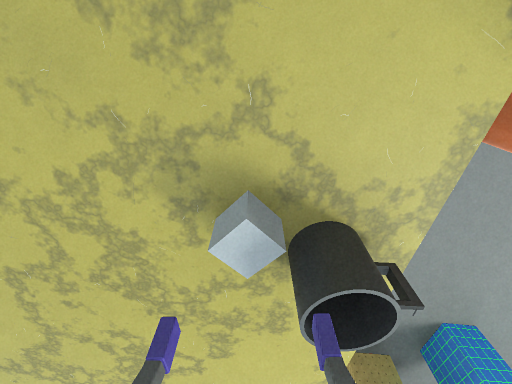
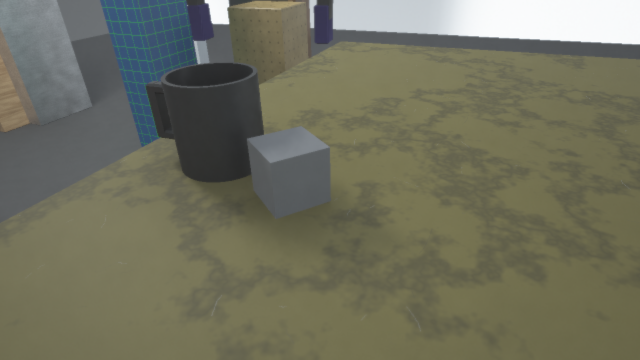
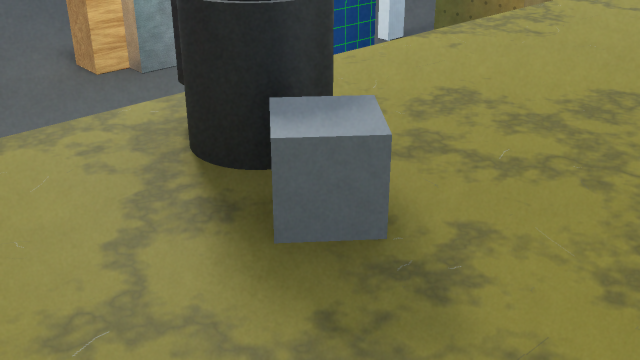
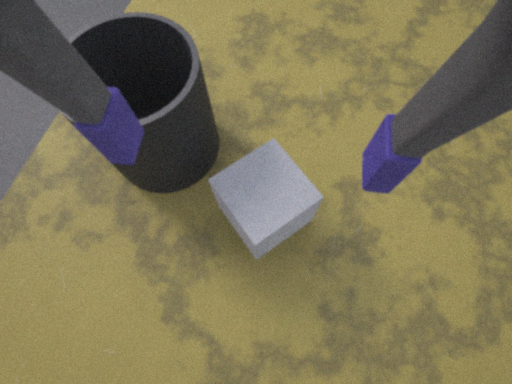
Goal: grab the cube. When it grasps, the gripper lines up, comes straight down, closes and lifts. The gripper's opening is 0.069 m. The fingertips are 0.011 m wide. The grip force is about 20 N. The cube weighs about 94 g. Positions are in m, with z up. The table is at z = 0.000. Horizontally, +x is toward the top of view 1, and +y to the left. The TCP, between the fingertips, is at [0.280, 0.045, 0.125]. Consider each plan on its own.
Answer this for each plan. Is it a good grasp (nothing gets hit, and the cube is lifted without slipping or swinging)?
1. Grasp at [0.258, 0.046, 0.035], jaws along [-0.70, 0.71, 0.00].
Yes.
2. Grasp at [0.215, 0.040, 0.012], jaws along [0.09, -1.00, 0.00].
No.
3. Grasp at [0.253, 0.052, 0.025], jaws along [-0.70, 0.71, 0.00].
Yes.
